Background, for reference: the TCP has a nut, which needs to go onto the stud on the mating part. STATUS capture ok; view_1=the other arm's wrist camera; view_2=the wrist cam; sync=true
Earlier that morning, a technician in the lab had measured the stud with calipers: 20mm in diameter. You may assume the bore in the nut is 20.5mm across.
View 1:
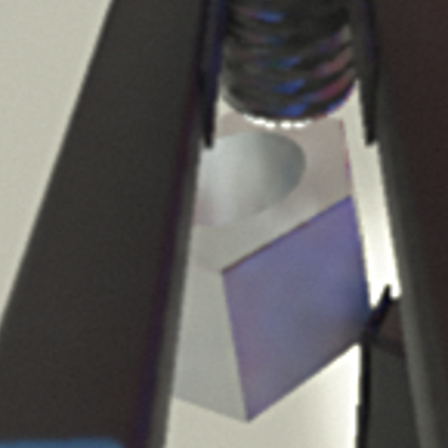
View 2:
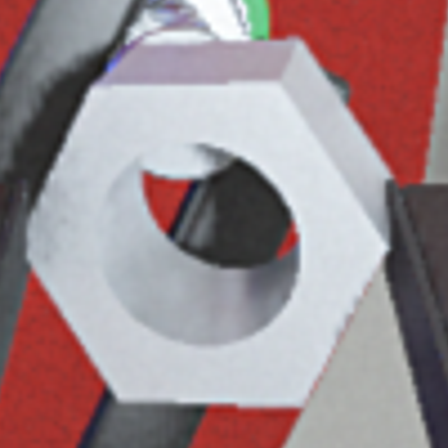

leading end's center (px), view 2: (228, 180)
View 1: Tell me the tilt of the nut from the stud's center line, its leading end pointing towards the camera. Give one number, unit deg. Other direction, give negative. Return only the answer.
-8
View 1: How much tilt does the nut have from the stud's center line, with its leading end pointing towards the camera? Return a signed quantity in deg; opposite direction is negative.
-8
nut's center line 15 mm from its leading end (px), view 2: (201, 237)
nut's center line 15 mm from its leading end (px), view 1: (252, 285)
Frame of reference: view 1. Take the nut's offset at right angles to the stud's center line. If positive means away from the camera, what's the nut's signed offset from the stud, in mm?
-2.2 mm
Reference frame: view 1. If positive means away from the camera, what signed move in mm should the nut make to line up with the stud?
+2.2 mm
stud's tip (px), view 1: (287, 83)
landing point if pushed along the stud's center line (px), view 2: (227, 148)
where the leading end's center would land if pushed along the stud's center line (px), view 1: (231, 95)
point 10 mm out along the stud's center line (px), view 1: (288, 150)
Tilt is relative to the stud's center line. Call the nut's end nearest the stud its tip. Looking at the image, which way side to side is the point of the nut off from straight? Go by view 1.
Left
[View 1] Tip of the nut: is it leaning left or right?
Left.
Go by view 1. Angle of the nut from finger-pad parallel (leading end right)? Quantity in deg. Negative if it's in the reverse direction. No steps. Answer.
-12
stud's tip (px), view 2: (179, 103)
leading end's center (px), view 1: (232, 174)
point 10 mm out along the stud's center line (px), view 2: (177, 127)
